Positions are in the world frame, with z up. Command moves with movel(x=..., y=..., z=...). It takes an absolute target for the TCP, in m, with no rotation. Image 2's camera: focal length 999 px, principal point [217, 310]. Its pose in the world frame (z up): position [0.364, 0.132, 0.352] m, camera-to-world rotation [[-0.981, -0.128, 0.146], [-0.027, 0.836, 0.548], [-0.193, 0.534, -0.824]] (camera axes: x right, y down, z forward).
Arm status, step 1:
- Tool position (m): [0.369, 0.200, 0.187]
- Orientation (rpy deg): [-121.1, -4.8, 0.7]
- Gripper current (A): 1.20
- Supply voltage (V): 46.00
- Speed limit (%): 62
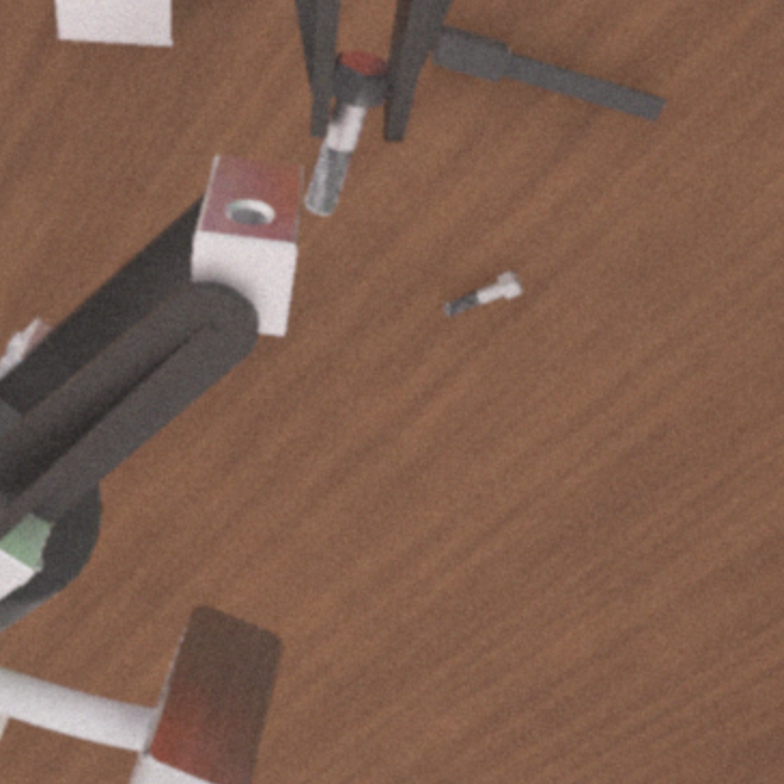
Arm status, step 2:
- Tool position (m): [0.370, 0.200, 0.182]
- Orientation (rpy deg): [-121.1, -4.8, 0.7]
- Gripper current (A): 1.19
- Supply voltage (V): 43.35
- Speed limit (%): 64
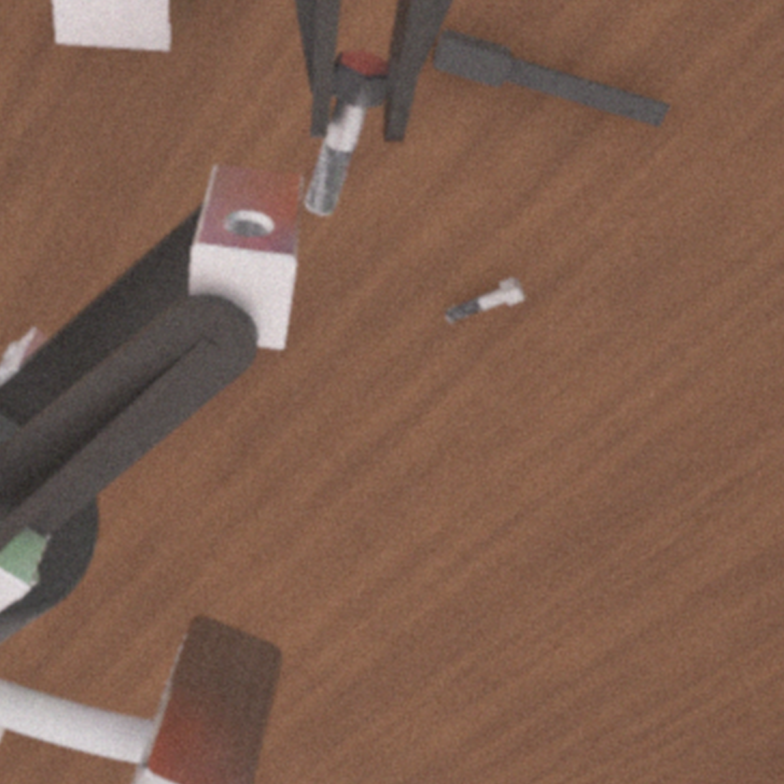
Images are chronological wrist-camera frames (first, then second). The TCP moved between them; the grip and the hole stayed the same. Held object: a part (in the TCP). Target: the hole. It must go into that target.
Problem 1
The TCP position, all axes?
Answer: [0.370, 0.200, 0.182]

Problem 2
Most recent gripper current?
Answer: 1.19 A
